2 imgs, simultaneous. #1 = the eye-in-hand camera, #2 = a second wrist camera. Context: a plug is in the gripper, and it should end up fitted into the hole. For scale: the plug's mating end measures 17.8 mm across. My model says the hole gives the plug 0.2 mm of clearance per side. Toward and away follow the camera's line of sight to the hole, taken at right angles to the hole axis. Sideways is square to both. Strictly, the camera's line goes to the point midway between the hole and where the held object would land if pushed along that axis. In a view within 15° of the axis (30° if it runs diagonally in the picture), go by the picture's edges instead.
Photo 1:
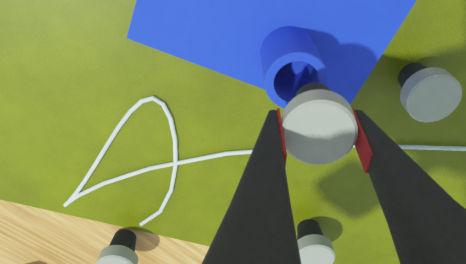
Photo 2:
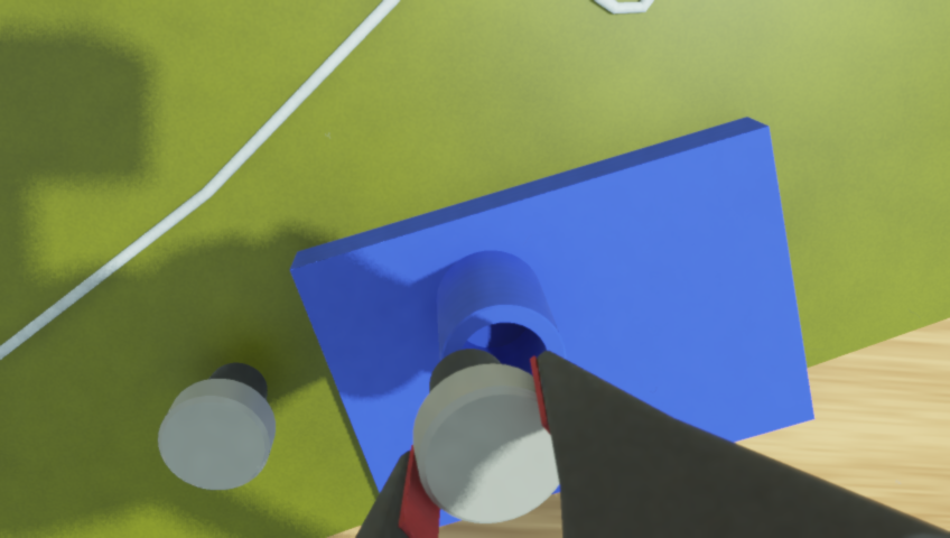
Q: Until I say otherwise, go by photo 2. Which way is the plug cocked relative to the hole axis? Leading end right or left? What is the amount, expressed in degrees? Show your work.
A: Leading end at x=467, y=384
20 mm back along its center line: x=488, y=437
If it were straight, that would be at x=474, y=442
The difference has a component of 14.3 px right
At about 6.03 px/mm, that's 14.3 / 6.03 = 2.4 mm
Its tail end leans asin(2.4 / 20) = 7° that way, so its leading end points left
=> Left, 7°
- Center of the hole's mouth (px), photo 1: x=296, y=82
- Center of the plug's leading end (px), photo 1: x=314, y=100
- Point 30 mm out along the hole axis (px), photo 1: x=308, y=121
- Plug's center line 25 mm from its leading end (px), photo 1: x=318, y=132
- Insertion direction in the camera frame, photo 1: [0.00, -0.54, 0.84]
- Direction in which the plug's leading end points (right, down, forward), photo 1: [0.12, -0.50, 0.86]
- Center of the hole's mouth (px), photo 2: x=503, y=363
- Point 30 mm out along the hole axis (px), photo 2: x=522, y=448
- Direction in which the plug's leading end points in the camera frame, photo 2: [-0.18, -0.31, 0.93]
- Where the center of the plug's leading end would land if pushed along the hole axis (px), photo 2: x=465, y=367
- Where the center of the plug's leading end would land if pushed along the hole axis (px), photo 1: x=311, y=92
